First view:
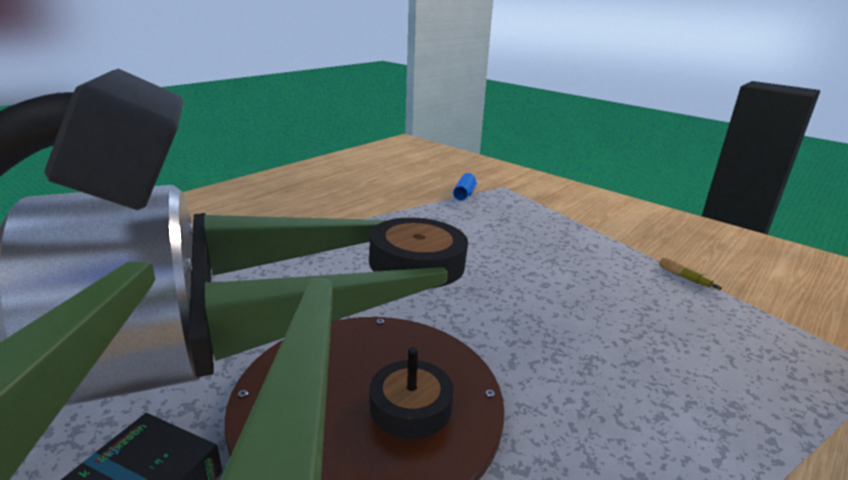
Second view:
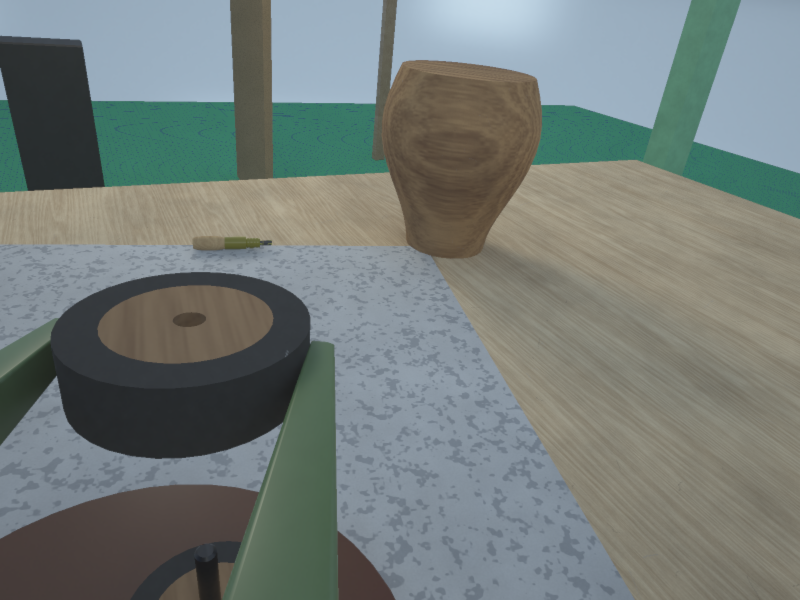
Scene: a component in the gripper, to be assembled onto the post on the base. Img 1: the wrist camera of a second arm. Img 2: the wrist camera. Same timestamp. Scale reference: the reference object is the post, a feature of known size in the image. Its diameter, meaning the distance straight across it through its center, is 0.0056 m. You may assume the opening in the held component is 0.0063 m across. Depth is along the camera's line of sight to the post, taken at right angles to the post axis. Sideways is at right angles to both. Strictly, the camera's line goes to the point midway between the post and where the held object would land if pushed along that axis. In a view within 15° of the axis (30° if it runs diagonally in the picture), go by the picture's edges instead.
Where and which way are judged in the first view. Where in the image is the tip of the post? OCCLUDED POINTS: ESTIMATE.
(413, 349)
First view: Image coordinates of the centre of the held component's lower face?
(416, 264)
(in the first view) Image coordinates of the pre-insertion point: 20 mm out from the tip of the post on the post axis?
(414, 319)
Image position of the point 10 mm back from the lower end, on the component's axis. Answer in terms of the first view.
(418, 246)
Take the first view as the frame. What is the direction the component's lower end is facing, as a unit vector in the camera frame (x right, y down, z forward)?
[-0.09, 0.90, 0.43]
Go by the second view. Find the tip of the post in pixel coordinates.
(205, 550)
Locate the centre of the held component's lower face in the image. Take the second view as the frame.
(194, 383)
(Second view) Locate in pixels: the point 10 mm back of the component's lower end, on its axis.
(191, 342)
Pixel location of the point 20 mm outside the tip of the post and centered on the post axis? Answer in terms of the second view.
(199, 495)
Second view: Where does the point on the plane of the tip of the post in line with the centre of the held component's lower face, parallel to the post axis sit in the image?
(210, 552)
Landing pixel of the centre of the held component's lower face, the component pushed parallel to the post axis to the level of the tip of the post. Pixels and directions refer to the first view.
(413, 351)
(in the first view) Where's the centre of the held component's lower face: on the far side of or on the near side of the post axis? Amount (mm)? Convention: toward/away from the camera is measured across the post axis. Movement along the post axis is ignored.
1.5 mm to the near side
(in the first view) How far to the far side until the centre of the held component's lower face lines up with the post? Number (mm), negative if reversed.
+1.5
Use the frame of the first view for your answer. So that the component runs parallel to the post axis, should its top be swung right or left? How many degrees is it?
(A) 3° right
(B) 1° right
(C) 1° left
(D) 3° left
D
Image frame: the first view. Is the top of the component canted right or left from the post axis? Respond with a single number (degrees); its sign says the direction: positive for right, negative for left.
+3
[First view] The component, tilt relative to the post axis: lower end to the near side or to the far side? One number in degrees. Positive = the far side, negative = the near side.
-1
